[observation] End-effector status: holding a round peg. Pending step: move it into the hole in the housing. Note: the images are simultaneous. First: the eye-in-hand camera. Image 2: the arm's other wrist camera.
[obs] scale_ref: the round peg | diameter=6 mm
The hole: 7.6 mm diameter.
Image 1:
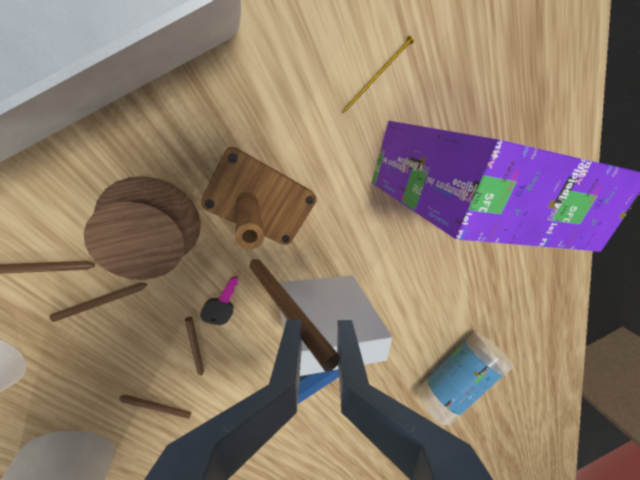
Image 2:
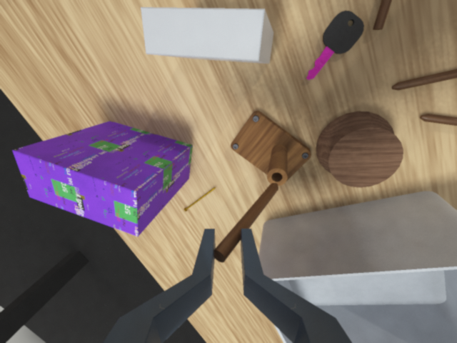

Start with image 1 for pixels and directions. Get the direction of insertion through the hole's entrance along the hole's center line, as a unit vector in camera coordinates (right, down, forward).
[-0.25, -0.45, 0.86]
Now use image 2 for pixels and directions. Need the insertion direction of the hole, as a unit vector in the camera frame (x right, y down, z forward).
[0.25, -0.45, 0.86]
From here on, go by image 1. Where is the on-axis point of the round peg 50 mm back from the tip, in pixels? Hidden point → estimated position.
(306, 329)
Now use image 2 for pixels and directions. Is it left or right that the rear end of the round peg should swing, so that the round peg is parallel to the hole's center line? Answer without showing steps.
Right
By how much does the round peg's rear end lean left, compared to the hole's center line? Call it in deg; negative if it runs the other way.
17
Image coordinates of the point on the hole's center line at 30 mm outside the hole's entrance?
(274, 200)
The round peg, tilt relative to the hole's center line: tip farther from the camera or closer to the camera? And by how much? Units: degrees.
Farther, 1 degree
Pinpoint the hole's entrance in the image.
(277, 177)
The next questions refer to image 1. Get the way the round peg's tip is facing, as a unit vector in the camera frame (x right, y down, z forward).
[-0.52, -0.40, 0.75]
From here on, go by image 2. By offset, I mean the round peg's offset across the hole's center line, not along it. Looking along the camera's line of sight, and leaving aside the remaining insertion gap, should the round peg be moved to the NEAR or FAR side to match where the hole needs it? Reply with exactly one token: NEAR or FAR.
FAR
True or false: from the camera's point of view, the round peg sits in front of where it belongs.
True
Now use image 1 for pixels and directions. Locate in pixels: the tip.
(253, 261)
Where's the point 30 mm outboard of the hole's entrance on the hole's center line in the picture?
(252, 267)
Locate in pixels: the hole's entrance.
(249, 236)
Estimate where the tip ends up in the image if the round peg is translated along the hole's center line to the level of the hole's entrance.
(251, 243)
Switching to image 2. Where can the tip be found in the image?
(275, 184)
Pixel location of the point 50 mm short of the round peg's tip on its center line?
(237, 232)
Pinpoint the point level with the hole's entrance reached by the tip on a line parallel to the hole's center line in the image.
(277, 172)
